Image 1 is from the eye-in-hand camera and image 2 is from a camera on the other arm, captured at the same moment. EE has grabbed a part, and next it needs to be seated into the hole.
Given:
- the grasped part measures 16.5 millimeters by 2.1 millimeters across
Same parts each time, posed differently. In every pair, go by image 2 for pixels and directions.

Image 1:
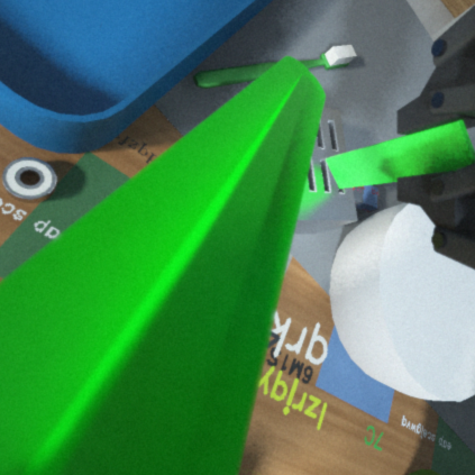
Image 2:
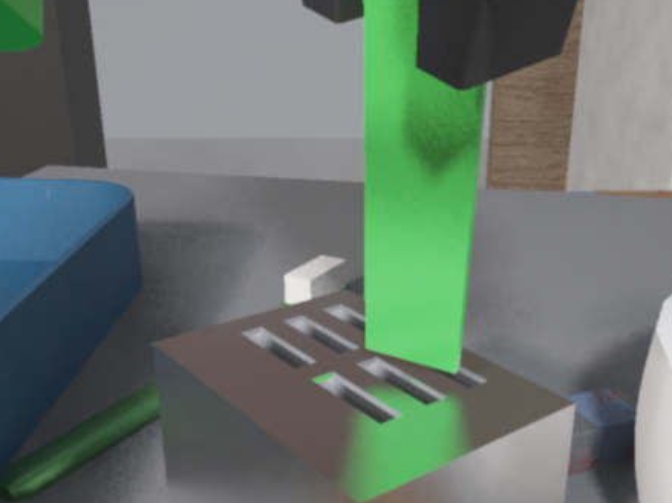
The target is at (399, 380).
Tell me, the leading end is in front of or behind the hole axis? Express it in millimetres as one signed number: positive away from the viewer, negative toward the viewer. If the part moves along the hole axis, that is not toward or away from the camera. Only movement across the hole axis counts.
1.7
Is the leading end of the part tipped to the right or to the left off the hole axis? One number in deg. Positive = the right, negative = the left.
-0.5
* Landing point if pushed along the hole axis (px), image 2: (411, 375)

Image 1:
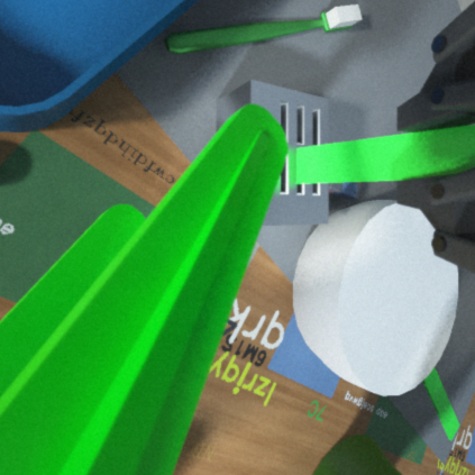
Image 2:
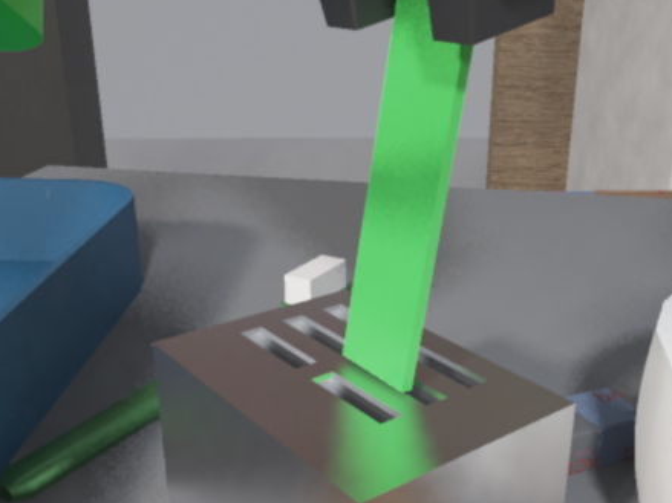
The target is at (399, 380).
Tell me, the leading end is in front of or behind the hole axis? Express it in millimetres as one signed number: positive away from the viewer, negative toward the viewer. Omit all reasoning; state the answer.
1.6
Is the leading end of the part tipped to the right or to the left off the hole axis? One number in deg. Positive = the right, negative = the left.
-8.0
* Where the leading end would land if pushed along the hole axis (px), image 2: (375, 375)

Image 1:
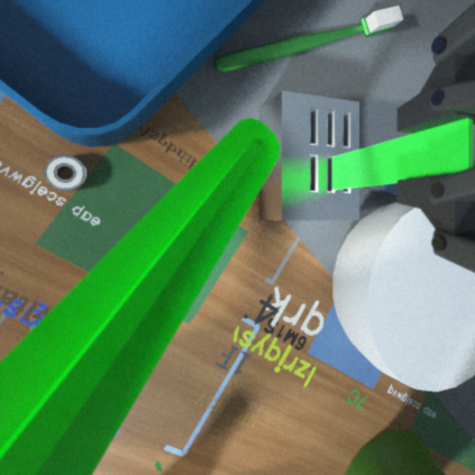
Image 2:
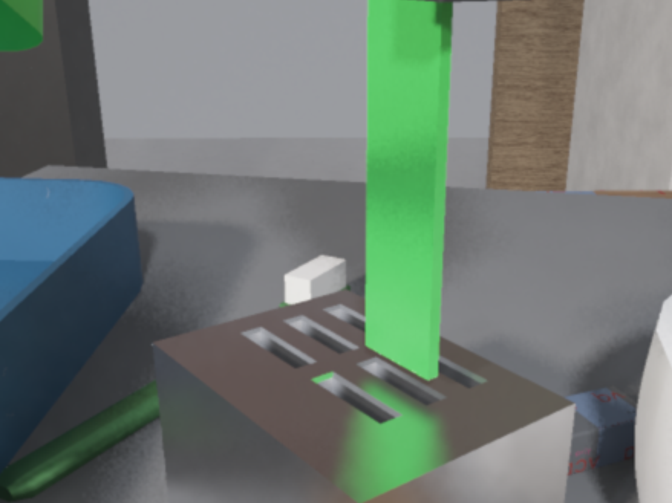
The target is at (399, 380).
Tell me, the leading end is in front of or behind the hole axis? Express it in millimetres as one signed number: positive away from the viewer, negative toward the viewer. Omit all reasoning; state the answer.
0.0
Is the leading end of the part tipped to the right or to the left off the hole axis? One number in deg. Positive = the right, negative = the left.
0.0
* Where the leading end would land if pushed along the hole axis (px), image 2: (399, 380)

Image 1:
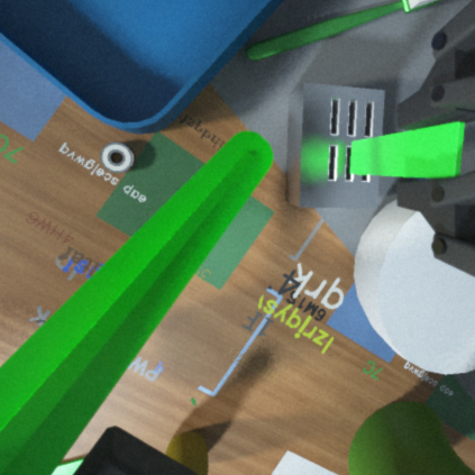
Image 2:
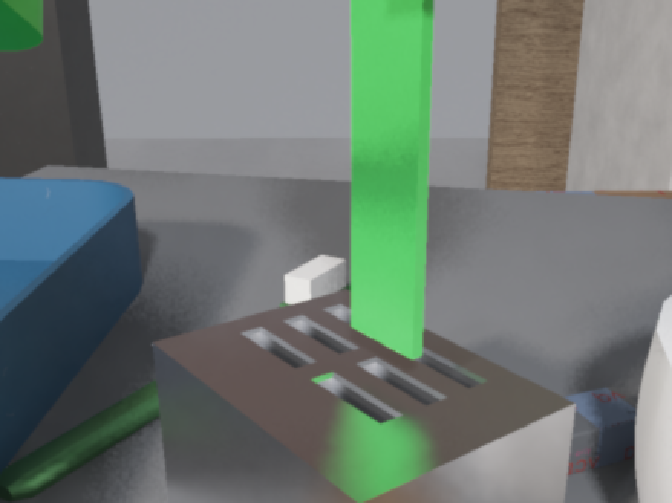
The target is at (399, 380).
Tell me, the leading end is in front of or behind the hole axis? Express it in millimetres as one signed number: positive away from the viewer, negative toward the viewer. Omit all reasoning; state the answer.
1.5
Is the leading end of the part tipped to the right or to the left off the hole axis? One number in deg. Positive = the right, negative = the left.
0.0
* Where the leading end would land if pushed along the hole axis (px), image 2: (384, 375)
